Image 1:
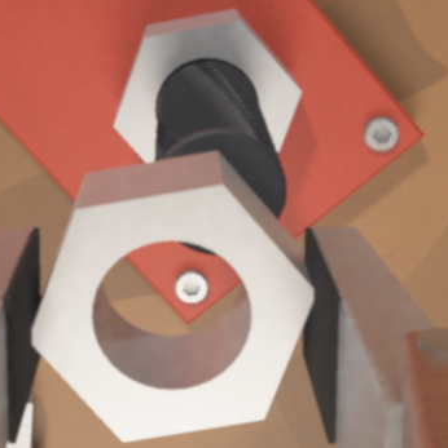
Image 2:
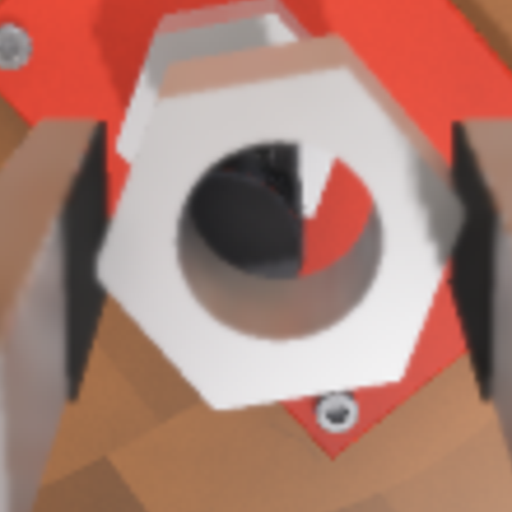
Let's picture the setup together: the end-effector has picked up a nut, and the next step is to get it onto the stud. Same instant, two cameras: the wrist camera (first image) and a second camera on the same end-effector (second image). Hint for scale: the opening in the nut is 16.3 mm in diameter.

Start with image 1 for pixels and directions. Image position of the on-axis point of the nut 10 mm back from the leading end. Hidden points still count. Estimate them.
(171,302)
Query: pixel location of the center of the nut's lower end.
(171,268)
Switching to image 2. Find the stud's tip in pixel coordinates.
(219,253)
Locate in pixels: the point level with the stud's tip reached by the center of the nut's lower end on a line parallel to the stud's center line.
(279,174)
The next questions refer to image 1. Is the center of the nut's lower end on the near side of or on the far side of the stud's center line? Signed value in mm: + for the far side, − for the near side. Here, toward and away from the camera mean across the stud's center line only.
7.0
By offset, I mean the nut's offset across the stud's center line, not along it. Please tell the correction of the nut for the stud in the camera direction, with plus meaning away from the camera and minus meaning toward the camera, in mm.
-7.0 mm
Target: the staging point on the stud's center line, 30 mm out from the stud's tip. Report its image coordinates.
(233,292)
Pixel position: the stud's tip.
(219,194)
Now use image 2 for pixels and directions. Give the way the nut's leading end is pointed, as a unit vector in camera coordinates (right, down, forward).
[0.00, -0.14, 0.99]
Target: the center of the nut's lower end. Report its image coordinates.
(279,189)
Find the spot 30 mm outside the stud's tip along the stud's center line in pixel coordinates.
(201,399)
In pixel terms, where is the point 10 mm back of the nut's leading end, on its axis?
(279,227)
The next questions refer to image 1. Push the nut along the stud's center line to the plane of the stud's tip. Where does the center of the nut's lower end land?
(171,255)
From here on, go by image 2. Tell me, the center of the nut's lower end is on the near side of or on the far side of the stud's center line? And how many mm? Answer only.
Near side, 7.8 mm
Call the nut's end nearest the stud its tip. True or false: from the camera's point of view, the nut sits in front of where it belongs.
True
